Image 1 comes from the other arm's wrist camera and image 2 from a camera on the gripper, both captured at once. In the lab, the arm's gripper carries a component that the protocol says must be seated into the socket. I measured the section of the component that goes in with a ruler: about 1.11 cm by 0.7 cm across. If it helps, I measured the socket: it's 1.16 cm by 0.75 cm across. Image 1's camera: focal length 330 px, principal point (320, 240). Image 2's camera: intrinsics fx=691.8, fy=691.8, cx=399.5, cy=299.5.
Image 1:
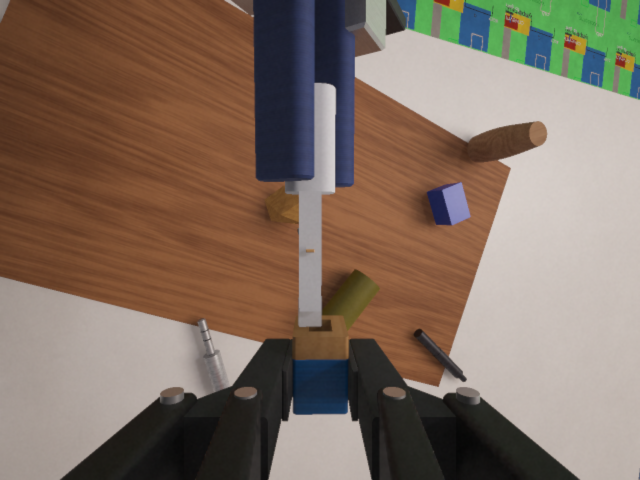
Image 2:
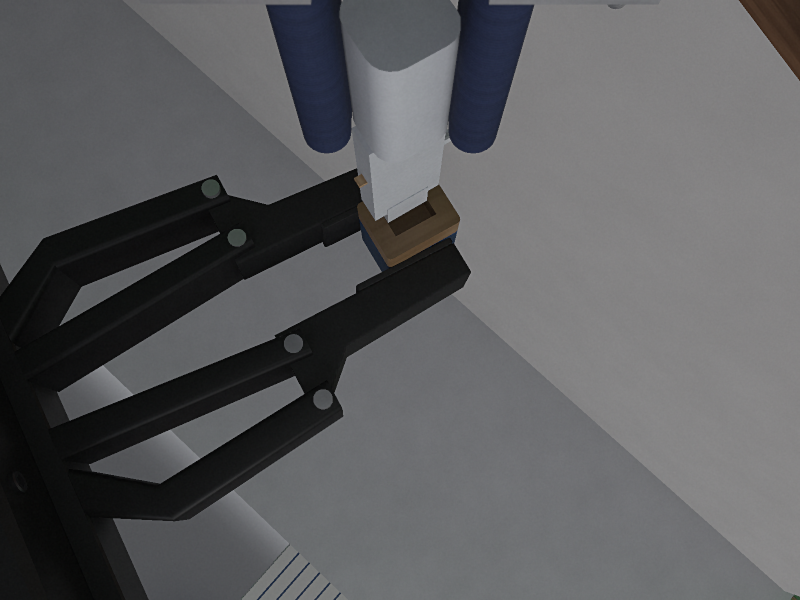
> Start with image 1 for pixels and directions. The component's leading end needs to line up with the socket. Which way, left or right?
right
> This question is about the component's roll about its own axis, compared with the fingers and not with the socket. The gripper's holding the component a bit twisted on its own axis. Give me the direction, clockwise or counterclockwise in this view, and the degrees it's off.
Counterclockwise, 31°
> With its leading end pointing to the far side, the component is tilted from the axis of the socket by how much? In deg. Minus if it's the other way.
0
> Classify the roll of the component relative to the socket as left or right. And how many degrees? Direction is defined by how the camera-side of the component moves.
right, 1 degree
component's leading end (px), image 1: (310, 321)
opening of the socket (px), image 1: (320, 325)
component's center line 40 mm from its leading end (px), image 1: (309, 196)
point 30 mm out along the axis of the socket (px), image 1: (320, 232)
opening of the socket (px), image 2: (408, 212)
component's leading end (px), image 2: (400, 201)
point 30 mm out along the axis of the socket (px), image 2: (410, 160)
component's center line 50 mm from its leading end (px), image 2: (400, 94)
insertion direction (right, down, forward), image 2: [0.00, 0.24, 0.97]
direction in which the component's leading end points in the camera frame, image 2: [0.00, 0.24, 0.97]
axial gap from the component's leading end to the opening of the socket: 1.5 mm
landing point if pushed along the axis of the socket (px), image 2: (400, 203)
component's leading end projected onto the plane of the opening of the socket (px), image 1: (310, 325)
